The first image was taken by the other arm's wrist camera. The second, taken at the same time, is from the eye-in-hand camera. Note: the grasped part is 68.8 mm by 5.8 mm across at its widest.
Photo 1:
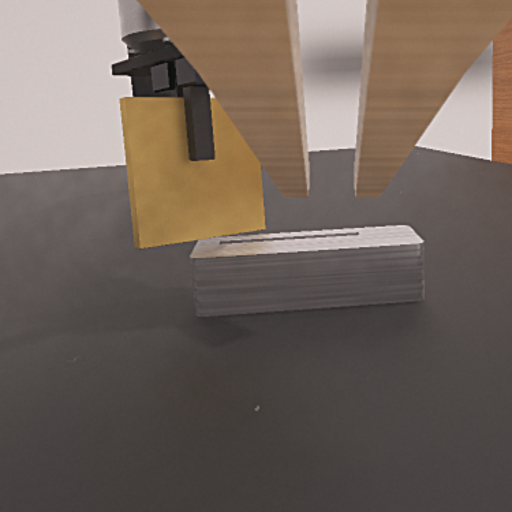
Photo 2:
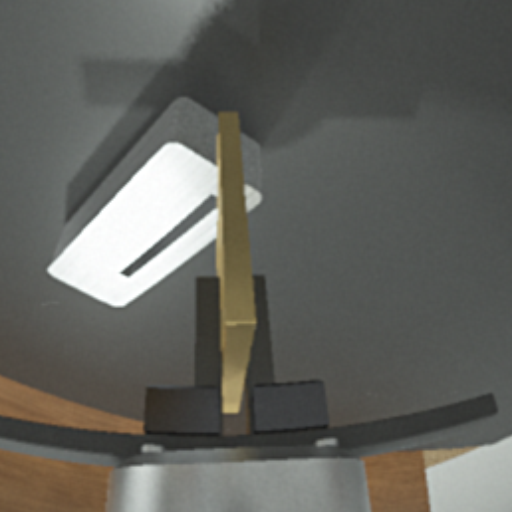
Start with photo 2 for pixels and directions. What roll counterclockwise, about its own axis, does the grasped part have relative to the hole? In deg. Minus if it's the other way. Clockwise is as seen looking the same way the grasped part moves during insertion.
+37.1

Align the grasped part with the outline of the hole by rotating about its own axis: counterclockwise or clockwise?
Clockwise

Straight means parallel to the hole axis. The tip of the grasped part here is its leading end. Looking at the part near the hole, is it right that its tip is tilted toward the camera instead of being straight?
Yes

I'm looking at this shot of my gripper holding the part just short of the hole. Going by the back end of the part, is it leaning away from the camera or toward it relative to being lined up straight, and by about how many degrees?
Away from the camera, 2.4°

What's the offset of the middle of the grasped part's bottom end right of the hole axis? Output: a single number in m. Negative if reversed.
+0.0197

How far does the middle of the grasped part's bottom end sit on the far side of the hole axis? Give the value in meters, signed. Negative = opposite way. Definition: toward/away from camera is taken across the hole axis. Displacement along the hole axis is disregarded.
-0.0363

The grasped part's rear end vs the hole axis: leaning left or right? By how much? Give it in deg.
Right, 4.6°

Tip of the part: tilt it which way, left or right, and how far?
4.6° to the right

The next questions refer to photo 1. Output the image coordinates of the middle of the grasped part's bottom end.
(204, 238)

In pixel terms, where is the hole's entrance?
(289, 238)

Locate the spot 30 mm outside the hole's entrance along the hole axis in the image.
(285, 177)

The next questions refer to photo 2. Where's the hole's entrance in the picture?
(165, 242)

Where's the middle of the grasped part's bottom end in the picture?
(225, 191)

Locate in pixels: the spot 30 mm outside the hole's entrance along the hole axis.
(153, 305)

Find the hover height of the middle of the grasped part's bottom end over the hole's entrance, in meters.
0.0032 m

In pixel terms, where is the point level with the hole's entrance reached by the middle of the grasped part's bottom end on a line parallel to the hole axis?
(226, 184)

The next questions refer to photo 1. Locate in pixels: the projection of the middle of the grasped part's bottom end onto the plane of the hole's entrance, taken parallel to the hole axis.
(205, 244)
